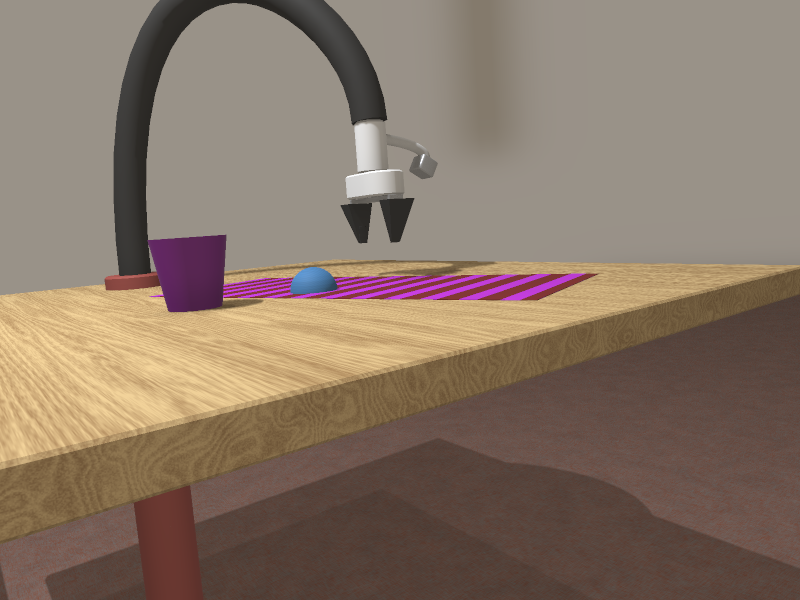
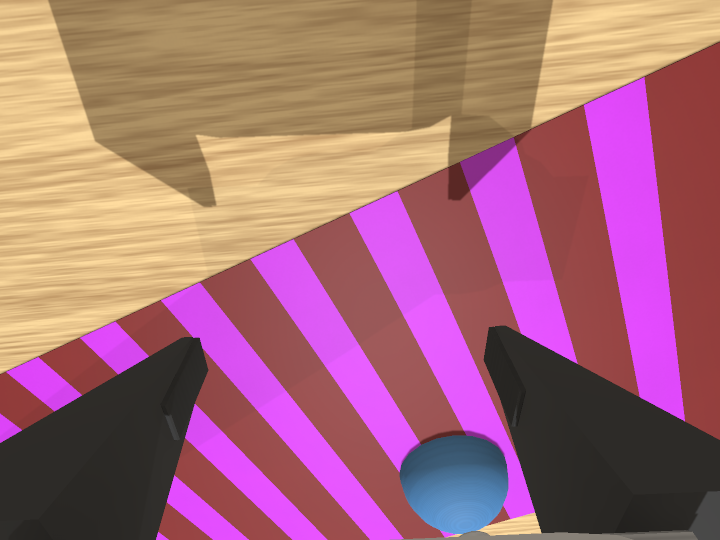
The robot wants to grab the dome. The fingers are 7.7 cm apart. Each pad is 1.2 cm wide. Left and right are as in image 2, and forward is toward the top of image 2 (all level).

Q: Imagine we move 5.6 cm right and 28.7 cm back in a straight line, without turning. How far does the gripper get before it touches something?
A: About 22.5 cm
